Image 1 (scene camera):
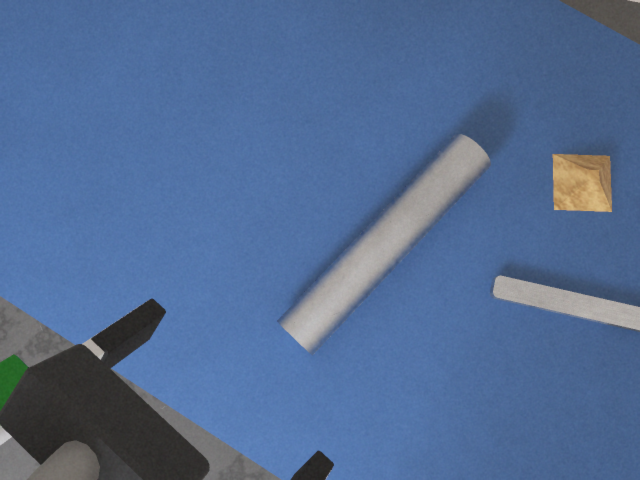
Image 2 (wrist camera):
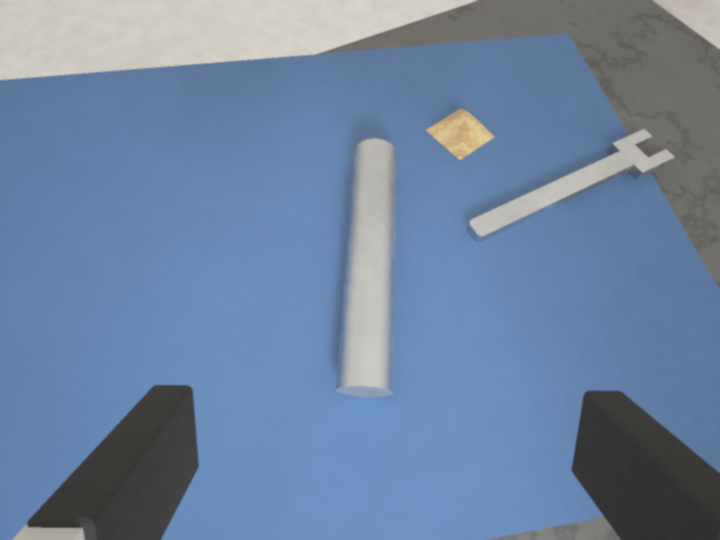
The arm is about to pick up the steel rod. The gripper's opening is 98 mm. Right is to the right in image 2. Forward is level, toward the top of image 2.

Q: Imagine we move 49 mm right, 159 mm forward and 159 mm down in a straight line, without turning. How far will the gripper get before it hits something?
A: About 198 mm
